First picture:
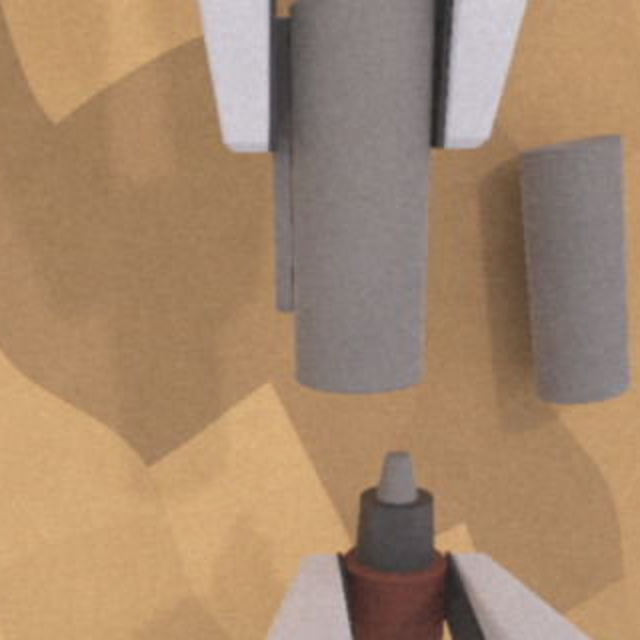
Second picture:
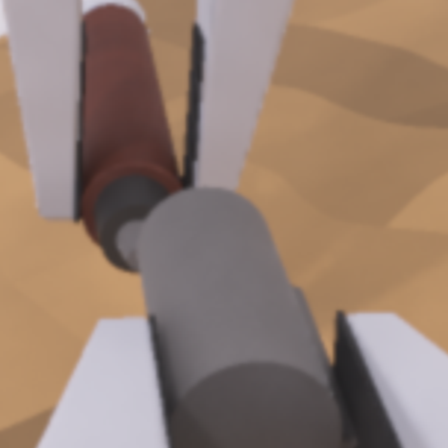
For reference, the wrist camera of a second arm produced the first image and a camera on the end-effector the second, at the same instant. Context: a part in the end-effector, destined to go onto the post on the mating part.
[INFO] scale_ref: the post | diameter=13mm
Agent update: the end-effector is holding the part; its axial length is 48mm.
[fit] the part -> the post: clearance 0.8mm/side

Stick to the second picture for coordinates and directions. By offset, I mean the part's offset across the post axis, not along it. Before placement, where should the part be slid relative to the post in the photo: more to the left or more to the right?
It should be slid more to the left.
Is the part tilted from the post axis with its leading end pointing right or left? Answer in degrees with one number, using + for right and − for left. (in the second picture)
-1
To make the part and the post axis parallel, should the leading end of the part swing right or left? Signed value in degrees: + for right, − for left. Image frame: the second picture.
1
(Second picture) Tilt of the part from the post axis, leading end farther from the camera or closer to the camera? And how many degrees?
Farther, 1°
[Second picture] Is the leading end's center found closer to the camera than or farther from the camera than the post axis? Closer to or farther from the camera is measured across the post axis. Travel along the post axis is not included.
Closer
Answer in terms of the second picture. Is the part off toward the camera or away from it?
toward
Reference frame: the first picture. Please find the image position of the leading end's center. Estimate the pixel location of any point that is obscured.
x=358, y=378
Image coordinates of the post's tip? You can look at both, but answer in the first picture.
x=398, y=454
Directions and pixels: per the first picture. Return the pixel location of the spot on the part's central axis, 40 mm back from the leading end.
x=360, y=72
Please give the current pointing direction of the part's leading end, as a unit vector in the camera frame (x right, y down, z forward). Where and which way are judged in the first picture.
[0.04, 0.93, 0.36]
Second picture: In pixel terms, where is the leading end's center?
x=203, y=247
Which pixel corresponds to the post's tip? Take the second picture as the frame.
x=140, y=259
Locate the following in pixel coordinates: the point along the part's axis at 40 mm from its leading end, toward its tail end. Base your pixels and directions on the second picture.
x=244, y=398
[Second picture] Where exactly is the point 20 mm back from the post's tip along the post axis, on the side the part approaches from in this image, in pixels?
x=149, y=323
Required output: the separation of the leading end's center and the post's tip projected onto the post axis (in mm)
14 mm
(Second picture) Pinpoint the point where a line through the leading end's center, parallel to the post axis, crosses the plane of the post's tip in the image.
x=193, y=205
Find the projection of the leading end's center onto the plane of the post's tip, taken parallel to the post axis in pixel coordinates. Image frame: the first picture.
x=356, y=473
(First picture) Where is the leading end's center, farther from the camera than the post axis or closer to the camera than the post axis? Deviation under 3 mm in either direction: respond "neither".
Closer
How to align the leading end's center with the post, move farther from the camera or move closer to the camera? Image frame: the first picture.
Farther
